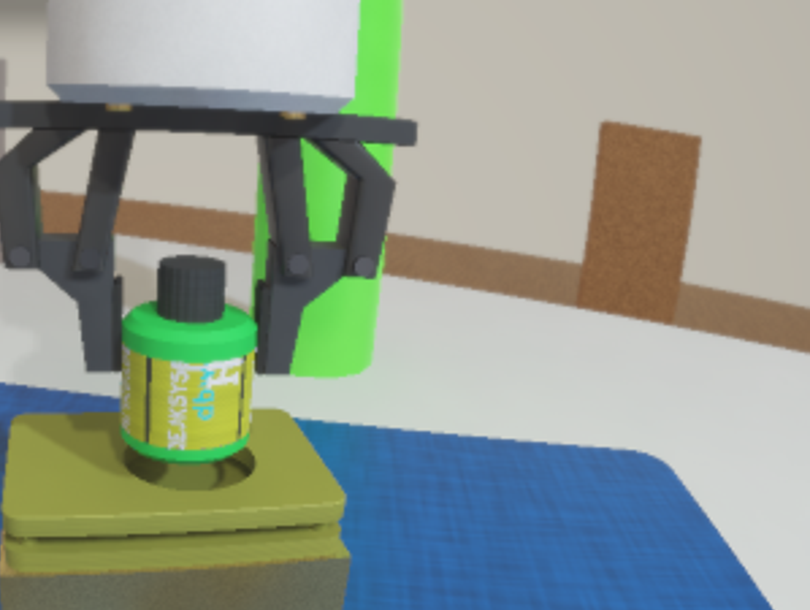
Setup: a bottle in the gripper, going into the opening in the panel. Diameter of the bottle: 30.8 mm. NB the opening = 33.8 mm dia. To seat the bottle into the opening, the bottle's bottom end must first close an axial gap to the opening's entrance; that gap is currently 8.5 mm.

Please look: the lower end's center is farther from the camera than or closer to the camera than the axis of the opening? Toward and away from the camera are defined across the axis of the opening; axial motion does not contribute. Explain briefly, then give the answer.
Lower end at [184, 439], opening at [189, 458]
Gap along the axis ≈ 8.5 mm
Pushed straight in, it lands at [183, 470]
Its miss has a component of 12.1 px closer to the camera
Scale that way ≈ 1.83 px/mm
Offset = 12.1 / 1.83 = 6.6 mm
Answer: closer
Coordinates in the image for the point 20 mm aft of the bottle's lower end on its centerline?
[187, 361]
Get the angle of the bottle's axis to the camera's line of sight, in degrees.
65
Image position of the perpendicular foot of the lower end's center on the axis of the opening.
[190, 428]
